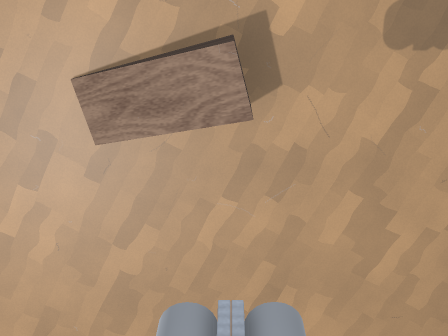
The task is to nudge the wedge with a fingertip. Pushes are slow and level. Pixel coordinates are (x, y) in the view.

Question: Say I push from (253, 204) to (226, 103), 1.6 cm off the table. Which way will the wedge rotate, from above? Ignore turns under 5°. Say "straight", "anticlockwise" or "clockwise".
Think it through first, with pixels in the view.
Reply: In the view, it goes mostly up.
The center of mass is at (182, 89).
The push's line passes right of the center of mass.
Pushing up, right of the center of mass, turns it counterclockwise.
Answer: anticlockwise
